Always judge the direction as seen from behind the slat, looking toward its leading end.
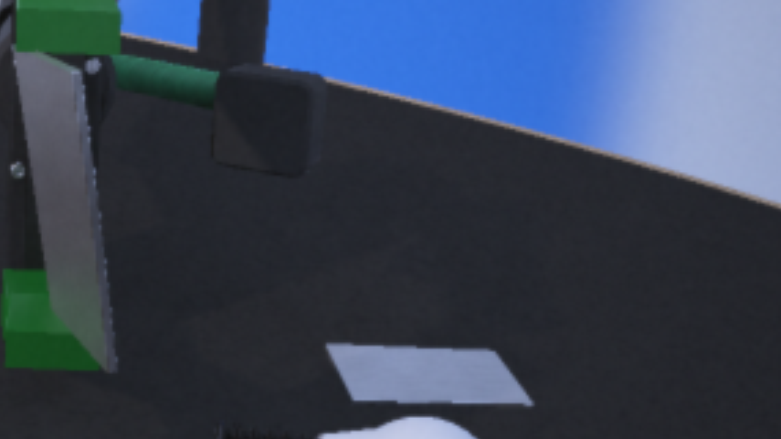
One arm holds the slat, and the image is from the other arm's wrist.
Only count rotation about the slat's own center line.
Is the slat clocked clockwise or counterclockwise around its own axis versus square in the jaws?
clockwise
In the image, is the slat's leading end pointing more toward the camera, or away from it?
toward
